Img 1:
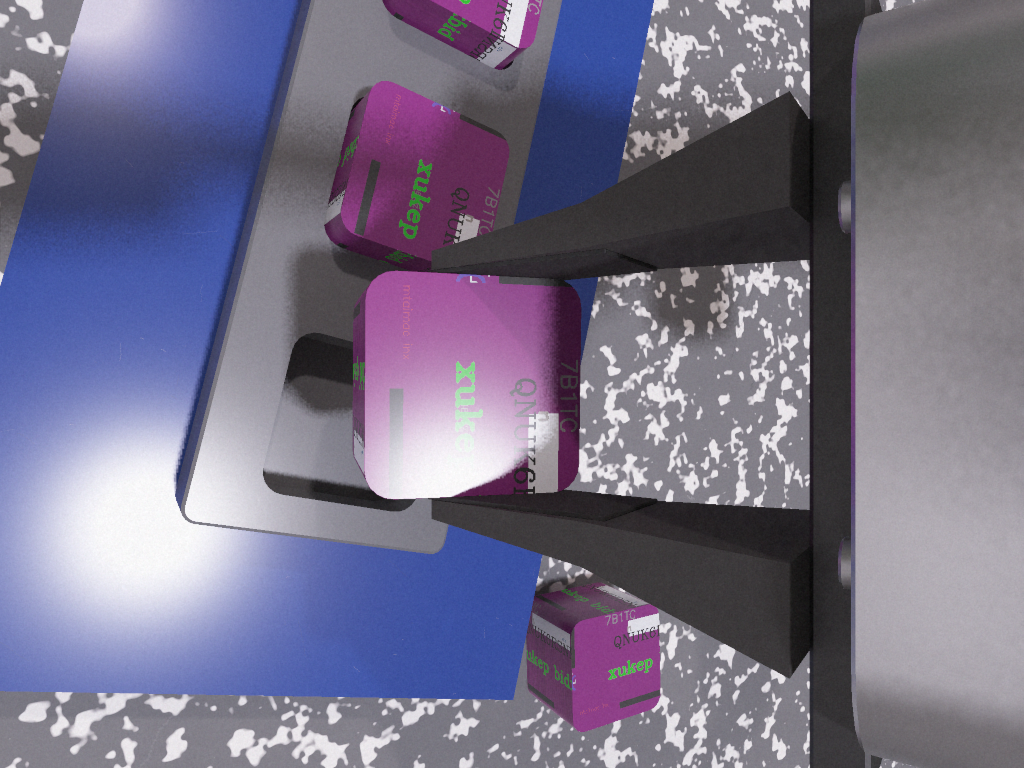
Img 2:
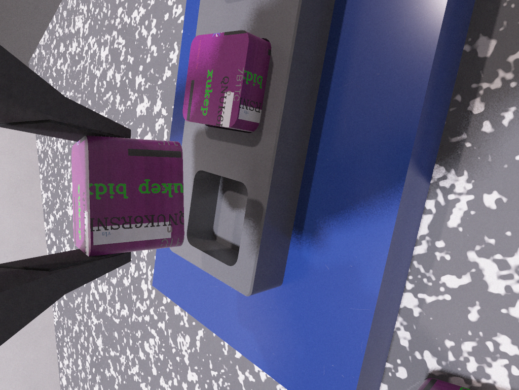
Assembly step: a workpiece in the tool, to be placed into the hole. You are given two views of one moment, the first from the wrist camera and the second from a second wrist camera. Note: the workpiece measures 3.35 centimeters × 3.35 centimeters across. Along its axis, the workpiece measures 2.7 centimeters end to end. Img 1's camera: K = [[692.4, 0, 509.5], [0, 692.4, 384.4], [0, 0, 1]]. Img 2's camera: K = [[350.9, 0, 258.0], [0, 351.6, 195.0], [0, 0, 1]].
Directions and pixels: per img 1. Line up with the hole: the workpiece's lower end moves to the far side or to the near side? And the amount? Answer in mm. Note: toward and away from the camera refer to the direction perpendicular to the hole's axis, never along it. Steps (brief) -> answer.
Img 1: leading end at [443, 382], hole at [357, 424]
Img 2: leading end at [164, 194], hole at [214, 216]
Let g be the gap along the axis, d the offset away from img 1's camera, and s the offset downward in img 1
s ≈ -10.4 mm
In img 1 it looks 13.7 mm out along the axis: 0.29 g + 0.95 d + 0.11 s = 13.7
In img 2 it looks 16.8 mm out along the axis: 0.77 g - 0.63 d + 0.13 s = 16.8
Solving: g = 29.1 mm, d = 6.7 mm
So: 6.7 mm to the near side
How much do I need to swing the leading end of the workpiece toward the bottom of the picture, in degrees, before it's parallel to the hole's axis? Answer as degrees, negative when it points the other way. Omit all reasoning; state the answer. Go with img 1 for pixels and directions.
2
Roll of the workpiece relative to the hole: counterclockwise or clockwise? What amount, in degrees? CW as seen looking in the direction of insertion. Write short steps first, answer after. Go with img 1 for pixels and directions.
Across its leading end, its midline runs from [443, 470] to [444, 292]
Matched to the hole, that would run from [422, 469] to [464, 296]
So it's rolled about 13° counterclockwise
So: 13° counterclockwise
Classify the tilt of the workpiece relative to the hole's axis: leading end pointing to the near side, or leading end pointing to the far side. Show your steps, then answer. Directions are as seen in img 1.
If it were straight, the workpiece would be seen about 23° from end-on
It's seen about 11° from end-on
Its back end leans 23 - 11 = 12° to the near side, so its leading end points to the far side
So: Far side
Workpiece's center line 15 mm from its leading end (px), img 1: [461, 384]
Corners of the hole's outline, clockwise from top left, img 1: [297, 327], [446, 367], [413, 514], [257, 490]
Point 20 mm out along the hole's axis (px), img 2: [174, 218]
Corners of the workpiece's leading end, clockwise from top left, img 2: [148, 150], [182, 139], [184, 248], [150, 237]
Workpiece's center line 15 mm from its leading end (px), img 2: [119, 195]
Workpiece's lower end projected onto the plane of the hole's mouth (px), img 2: [226, 193]
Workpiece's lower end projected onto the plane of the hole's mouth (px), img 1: [392, 381]
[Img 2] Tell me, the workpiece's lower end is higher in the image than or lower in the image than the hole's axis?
Higher
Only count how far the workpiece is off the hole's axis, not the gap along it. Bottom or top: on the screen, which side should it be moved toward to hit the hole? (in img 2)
bottom
